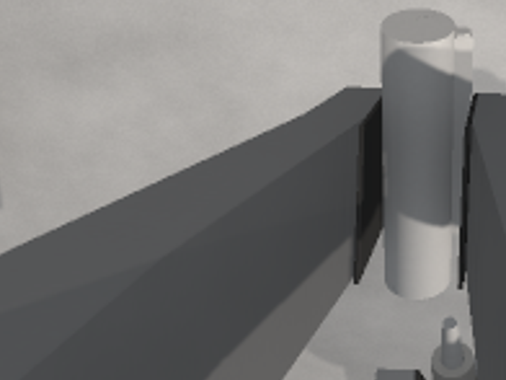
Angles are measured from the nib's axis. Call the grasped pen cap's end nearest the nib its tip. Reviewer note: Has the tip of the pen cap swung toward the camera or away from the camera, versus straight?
The tip has swung 8° toward the camera.
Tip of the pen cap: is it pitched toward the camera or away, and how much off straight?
Toward, 8°
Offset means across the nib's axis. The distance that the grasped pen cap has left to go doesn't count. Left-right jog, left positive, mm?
-4.2 mm
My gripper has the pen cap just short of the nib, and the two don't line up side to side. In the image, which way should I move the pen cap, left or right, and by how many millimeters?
Right, 4.2 mm
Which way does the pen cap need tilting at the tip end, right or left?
Right
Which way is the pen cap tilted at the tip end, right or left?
Left
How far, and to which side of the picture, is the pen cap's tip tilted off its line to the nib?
4° to the left
